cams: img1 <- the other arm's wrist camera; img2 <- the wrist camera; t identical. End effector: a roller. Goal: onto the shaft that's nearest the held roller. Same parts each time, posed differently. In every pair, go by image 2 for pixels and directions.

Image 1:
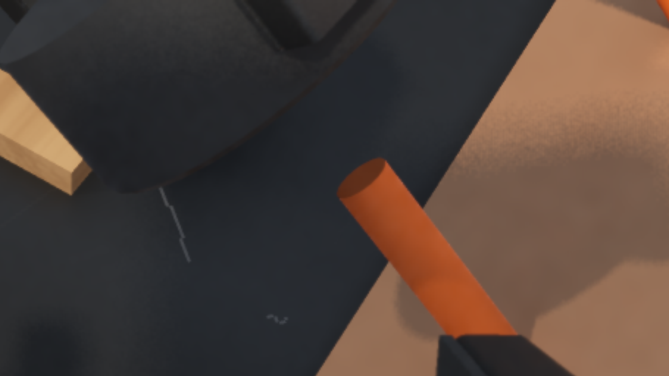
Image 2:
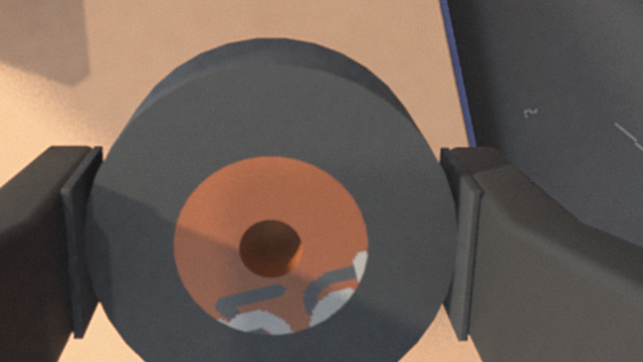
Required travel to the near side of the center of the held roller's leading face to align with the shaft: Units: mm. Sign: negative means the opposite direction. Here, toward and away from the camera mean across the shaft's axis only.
-1.3
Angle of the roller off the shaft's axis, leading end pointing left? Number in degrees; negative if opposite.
0
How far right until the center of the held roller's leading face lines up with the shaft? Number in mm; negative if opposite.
0.1
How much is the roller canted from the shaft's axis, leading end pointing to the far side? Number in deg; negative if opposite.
0

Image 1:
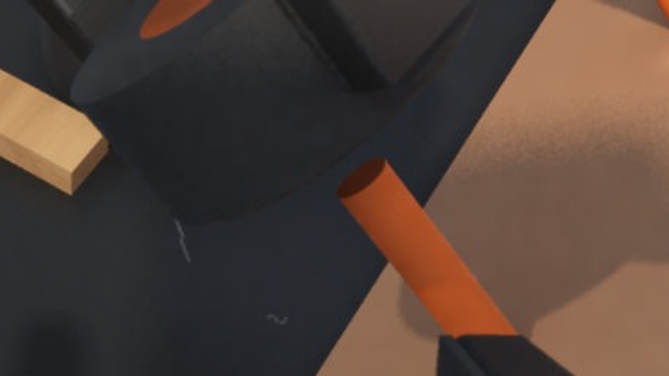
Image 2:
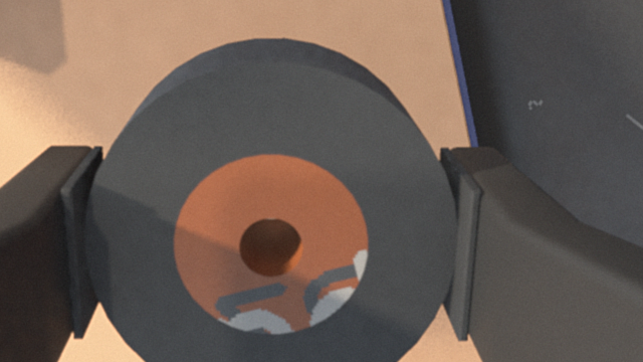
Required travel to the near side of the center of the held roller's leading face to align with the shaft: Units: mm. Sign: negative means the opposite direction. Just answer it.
2.9
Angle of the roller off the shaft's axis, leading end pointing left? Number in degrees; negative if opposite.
0
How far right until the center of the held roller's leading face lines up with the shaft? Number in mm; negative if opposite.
-2.1
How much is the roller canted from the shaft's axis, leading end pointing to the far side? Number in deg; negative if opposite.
0
